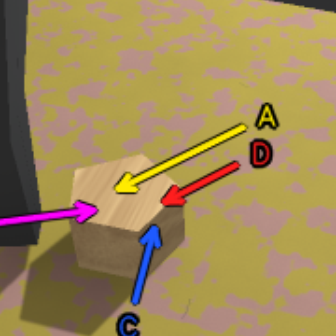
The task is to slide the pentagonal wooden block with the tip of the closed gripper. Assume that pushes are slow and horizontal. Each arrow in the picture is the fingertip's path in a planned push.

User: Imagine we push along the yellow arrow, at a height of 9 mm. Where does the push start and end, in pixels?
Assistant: From [243, 127] to [118, 188]

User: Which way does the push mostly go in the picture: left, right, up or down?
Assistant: left

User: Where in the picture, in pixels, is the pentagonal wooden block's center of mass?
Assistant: [124, 217]

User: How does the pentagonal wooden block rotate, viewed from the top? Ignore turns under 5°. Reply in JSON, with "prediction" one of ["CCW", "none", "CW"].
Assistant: {"prediction": "CCW"}
